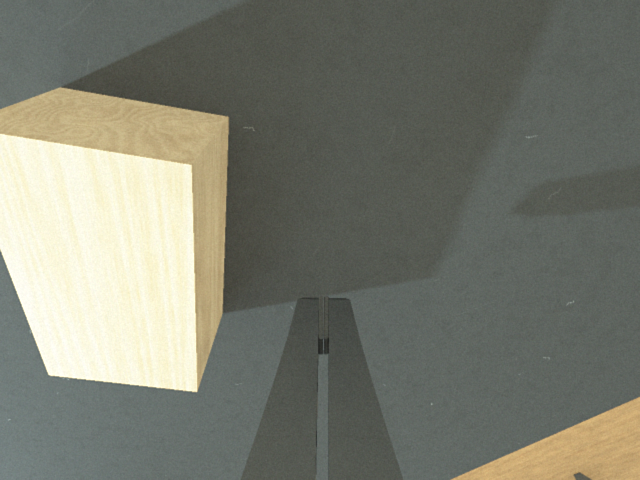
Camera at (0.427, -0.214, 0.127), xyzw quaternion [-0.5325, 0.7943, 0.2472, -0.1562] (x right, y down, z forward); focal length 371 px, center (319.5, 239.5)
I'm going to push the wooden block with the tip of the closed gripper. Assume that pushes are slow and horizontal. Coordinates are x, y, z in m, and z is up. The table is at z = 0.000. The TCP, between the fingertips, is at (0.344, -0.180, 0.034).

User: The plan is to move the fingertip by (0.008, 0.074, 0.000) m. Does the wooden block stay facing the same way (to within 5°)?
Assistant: No.
